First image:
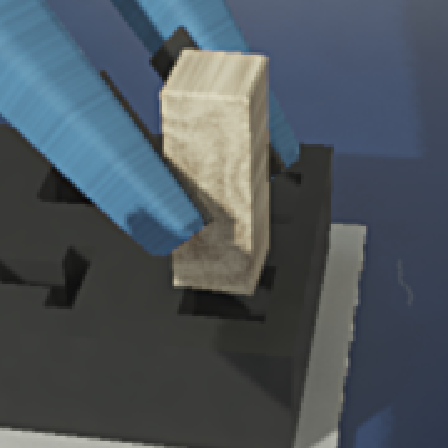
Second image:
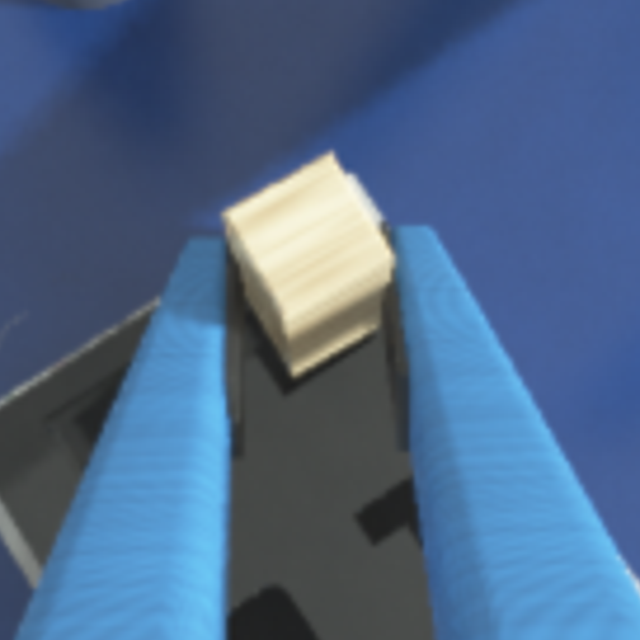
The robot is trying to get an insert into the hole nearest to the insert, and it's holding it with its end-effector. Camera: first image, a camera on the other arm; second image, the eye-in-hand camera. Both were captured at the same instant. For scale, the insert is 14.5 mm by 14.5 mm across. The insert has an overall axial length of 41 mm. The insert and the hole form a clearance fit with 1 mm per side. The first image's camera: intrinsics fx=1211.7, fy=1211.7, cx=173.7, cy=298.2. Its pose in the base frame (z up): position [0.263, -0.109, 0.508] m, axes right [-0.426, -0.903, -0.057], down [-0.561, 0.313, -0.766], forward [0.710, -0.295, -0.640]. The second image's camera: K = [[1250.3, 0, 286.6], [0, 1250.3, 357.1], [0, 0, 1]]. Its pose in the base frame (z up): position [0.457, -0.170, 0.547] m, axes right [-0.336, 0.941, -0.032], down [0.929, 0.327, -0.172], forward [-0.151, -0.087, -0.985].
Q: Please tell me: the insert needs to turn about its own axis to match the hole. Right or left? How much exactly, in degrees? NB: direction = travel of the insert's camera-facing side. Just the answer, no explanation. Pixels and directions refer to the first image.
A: right, 3.4°
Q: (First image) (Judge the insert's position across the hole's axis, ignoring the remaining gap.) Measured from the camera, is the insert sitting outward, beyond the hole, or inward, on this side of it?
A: Inward
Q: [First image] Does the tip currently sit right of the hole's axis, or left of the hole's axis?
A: left
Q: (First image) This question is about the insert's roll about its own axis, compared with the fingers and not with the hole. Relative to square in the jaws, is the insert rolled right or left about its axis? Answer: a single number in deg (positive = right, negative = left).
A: 27.1
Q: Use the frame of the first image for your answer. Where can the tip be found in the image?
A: (222, 267)
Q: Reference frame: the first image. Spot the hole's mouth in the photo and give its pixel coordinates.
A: (227, 289)
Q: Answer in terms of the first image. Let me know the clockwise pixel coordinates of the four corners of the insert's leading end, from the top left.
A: (196, 242), (265, 250), (250, 294), (178, 285)
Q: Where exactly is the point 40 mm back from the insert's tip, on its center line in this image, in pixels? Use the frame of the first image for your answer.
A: (215, 77)
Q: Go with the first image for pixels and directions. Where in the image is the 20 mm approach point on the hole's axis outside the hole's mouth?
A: (224, 204)
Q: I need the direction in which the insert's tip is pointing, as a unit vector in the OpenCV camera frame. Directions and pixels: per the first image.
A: [0.06, 0.77, 0.64]
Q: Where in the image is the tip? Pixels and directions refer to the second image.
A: (311, 309)
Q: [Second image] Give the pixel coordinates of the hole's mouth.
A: (300, 322)
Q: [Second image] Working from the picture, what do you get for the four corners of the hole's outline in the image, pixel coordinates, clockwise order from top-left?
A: (225, 307), (315, 249), (376, 337), (284, 397)
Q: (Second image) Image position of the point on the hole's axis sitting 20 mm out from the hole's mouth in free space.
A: (297, 293)
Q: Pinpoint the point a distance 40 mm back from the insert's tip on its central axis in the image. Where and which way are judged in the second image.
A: (307, 236)
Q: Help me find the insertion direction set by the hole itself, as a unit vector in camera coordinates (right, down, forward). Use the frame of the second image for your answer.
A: [0.03, 0.17, 0.98]
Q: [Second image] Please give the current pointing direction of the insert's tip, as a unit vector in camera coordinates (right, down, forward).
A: [0.03, 0.17, 0.98]
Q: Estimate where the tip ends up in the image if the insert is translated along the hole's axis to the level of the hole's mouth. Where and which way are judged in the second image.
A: (311, 318)
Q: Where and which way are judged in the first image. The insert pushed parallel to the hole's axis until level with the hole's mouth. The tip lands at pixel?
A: (223, 295)
